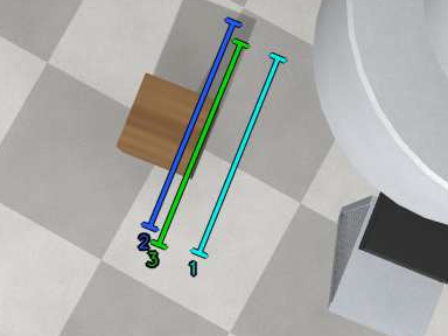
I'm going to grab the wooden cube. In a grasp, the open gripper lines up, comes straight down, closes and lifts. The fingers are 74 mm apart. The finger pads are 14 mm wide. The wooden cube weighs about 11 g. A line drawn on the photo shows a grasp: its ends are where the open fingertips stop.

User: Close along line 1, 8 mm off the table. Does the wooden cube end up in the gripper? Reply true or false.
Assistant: false
